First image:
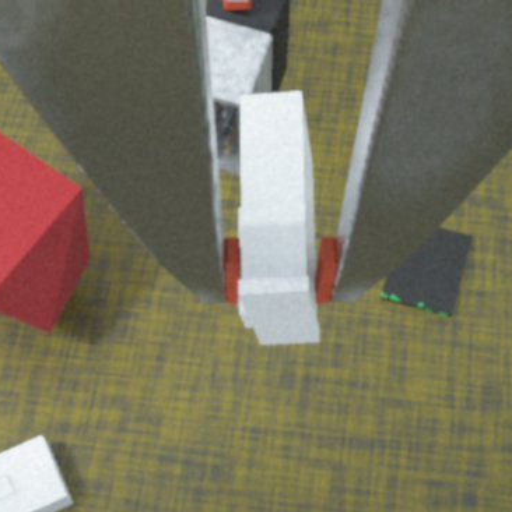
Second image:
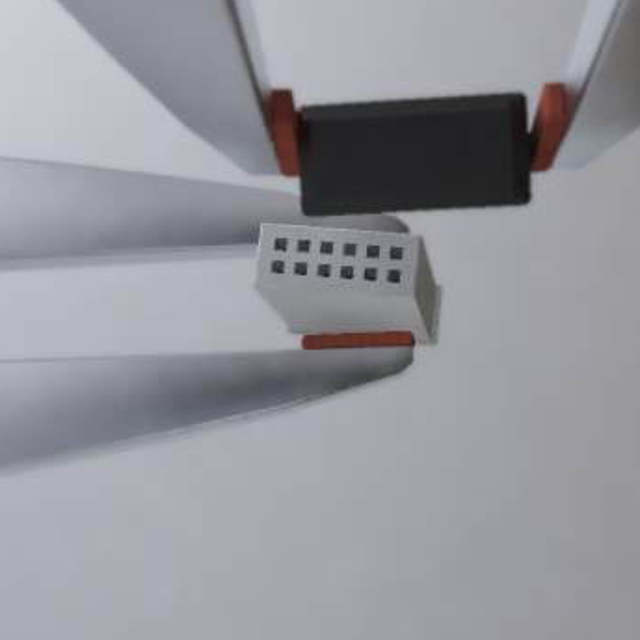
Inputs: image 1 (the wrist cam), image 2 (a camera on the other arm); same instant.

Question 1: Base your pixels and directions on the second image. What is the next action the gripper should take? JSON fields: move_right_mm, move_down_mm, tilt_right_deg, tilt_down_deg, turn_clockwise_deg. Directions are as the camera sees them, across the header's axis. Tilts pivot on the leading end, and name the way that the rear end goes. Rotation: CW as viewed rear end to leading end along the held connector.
{"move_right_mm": 11.6, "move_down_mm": -12.4, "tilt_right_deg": -1, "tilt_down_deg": -18, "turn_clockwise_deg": 7}
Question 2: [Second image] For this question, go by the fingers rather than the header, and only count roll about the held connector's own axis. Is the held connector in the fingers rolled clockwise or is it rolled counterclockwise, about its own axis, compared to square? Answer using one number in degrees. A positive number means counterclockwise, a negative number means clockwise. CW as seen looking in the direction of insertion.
7
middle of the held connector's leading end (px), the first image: x=279, y=130
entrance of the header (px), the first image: x=213, y=135
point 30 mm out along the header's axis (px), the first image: x=152, y=299
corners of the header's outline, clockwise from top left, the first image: x=182, y=92, x=237, y=107, x=240, y=173, x=192, y=159
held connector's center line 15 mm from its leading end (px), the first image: x=280, y=222
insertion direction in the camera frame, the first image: [0.30, -0.91, 0.28]
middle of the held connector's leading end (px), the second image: x=336, y=260
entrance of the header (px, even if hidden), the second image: x=426, y=161
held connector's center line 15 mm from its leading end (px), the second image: x=352, y=287
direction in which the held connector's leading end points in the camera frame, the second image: [-0.11, -0.24, -0.96]
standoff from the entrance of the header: 2.8 mm
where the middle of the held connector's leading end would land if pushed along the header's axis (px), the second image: x=333, y=261
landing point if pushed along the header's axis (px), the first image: x=284, y=115
